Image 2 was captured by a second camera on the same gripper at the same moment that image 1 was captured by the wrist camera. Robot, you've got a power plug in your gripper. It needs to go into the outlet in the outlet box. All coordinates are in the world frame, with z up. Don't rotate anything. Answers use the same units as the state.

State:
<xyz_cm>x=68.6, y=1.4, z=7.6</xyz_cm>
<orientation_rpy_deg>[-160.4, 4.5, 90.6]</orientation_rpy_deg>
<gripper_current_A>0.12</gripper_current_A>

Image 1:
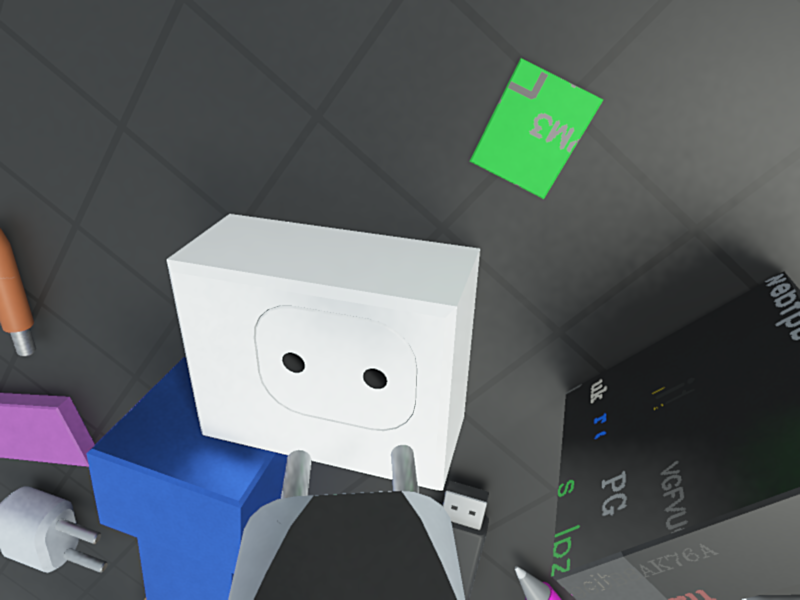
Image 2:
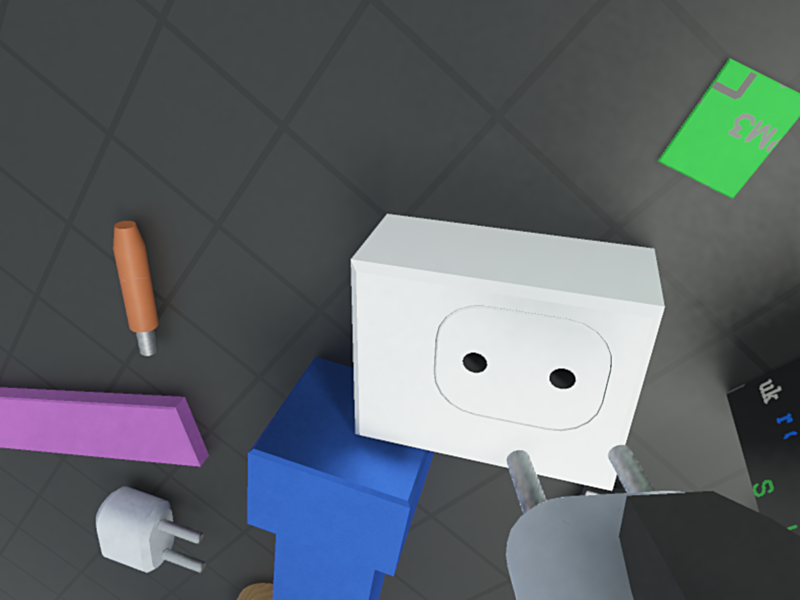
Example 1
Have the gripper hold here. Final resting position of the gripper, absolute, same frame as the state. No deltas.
x=68.6, y=1.4, z=7.6
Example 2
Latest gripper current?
0.12 A
